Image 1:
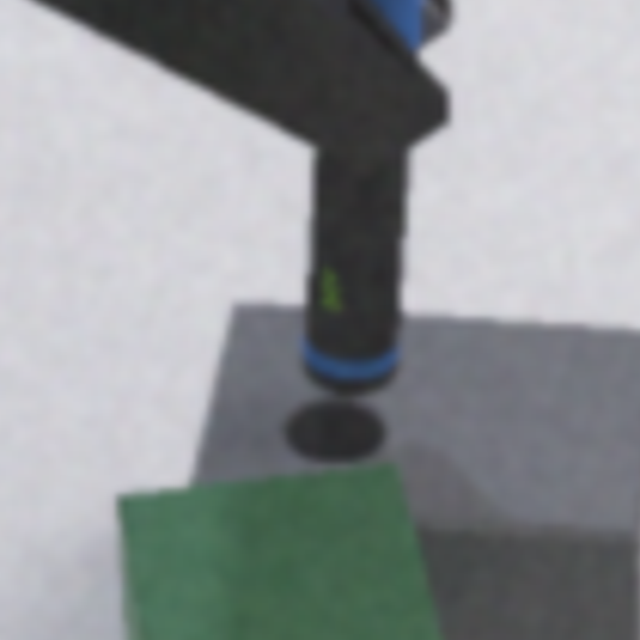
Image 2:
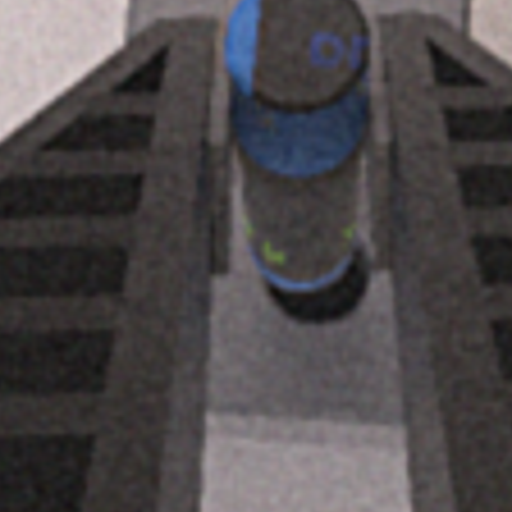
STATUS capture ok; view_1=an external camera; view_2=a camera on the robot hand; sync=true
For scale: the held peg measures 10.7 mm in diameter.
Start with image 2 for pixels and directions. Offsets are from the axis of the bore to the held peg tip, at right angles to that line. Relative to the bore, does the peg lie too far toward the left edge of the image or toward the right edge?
It lies too far toward the left edge.
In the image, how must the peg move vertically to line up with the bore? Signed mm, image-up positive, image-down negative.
-1.5 mm
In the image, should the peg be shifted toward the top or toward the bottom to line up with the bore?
Toward the bottom
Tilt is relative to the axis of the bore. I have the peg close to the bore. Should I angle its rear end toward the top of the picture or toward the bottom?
Bottom
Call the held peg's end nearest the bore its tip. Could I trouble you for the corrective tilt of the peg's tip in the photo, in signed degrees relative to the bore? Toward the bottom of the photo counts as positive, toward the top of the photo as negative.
-4°
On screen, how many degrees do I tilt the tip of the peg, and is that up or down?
4°, up
